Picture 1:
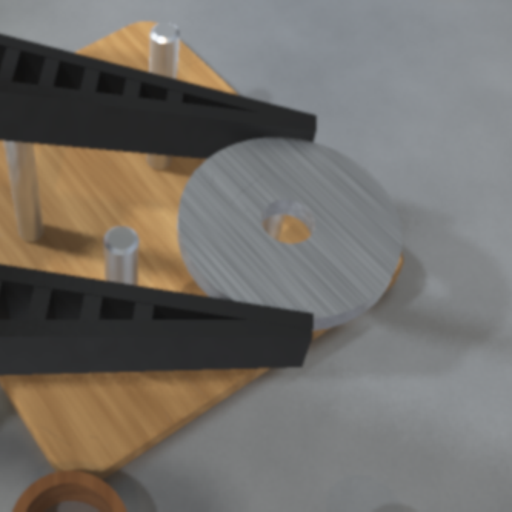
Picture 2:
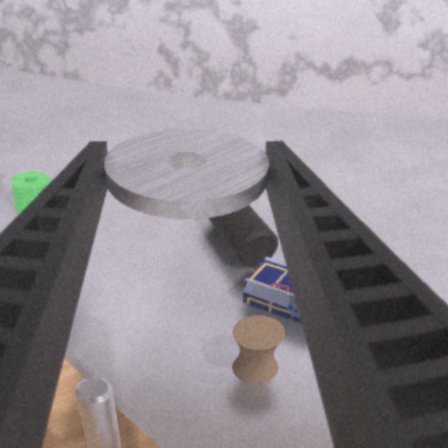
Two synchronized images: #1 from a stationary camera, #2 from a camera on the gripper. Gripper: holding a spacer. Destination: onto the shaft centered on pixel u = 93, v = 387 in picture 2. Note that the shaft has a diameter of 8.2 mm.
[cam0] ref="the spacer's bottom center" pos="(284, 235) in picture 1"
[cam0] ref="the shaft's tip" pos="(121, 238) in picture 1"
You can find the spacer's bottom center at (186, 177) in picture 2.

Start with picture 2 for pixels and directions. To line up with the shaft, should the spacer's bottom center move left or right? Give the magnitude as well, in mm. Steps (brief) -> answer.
Bottom at (186, 177), shaft at (93, 387)
Gap along the axis ≈ 39.6 mm
Pushed straight on, it lands at (187, 301)
Its miss has a component of 99.0 px right
Scale that way ≈ 4.17 px/mm
Offset = 99.0 / 4.17 = 23.7 mm
=> 23.7 mm left

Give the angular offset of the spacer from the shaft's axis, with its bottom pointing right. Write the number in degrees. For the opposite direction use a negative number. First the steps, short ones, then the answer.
Bottom at (186, 177)
10 mm back along its center line: (186, 139)
If it were straight, that would be at (186, 139)
The difference has a component of 0.0 px left
At about 4.39 px/mm, that's 0.0 / 4.39 = 0.0 mm
Its upper end leans asin(0.0 / 10) = 0° that way
=> 0

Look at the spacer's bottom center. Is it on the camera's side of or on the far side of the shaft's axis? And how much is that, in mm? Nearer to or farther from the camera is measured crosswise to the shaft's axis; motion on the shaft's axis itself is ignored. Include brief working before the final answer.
Picture 2: bottom at (186, 177), shaft at (93, 387)
Picture 1: bottom at (284, 235), shaft at (121, 238)
Let g be the gap along the axis, d the offset away from picture 2's camera, and s the offset to the right in picture 2
s ≈ 23.7 mm
In picture 2 it looks 45.3 mm out along the axis: 0.63 g + 0.77 d - 0.11 s = 45.3
In picture 1 it looks 28.9 mm across the axis (right is positive): 1.0 d - 0.04 s = 28.9
Solving: g = 39.6 mm, d = 29.8 mm
=> 29.8 mm to the far side

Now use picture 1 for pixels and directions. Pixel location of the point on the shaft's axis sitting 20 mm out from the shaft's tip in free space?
(121, 187)

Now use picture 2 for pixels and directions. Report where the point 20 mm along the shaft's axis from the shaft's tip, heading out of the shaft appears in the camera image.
(83, 328)

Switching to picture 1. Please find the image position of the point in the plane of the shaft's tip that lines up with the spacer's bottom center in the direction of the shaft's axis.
(258, 338)

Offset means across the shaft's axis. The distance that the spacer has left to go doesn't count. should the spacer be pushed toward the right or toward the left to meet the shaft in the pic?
toward the left

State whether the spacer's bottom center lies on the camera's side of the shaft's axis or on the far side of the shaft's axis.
camera's side
